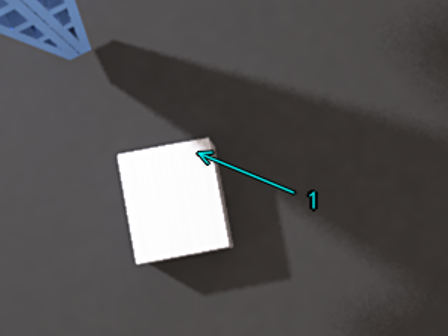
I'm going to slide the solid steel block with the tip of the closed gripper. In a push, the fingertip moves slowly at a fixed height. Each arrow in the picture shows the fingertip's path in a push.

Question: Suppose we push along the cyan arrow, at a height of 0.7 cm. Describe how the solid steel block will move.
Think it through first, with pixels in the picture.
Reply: The push goes from (293, 192) to (199, 153).
In the picture, it goes mostly left.
The center of mass is at (177, 202).
The push's line passes above the center of mass.
Pushing left, above the center of mass, turns it counterclockwise.
Answer: It slides, and turns counterclockwise by about 25° (seen from above).
